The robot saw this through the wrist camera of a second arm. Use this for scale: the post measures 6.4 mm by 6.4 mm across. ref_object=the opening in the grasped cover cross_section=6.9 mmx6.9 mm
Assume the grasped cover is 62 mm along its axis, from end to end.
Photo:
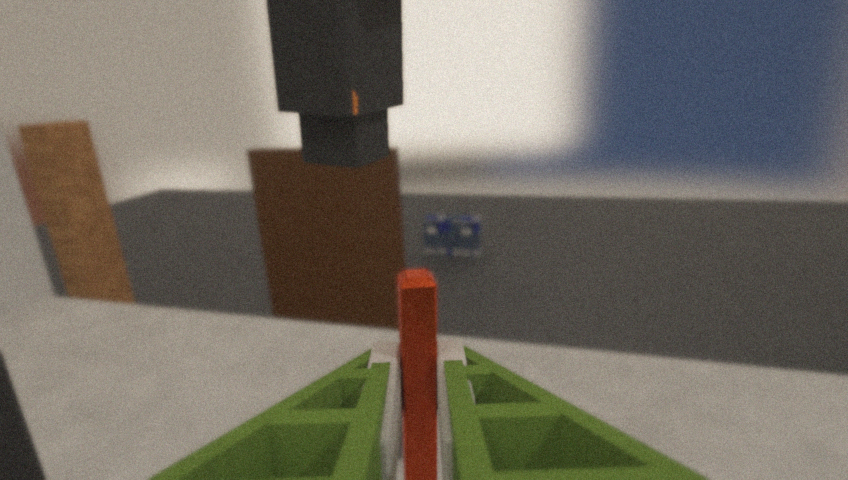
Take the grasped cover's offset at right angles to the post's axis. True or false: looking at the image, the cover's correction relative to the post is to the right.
True
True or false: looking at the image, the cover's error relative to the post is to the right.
False
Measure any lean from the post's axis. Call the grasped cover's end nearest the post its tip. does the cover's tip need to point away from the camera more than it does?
no
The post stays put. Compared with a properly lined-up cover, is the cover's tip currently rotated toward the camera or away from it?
The tip is rotated 3° away from the camera.
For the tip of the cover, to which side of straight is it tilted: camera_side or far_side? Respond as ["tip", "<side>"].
["tip", "far_side"]
